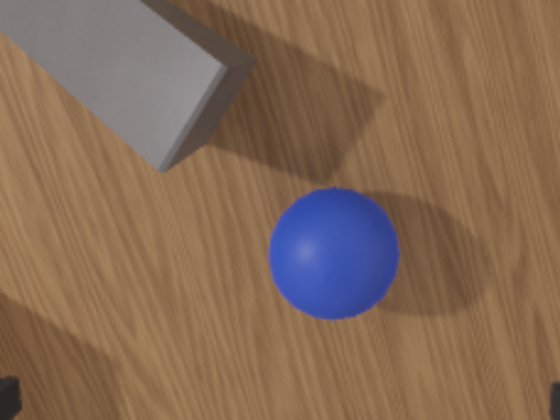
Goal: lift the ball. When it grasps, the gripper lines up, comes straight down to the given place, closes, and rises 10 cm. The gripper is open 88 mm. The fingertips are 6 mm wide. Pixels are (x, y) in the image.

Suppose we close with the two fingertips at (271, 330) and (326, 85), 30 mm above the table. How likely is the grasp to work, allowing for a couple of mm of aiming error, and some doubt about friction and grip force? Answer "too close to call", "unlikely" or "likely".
unlikely
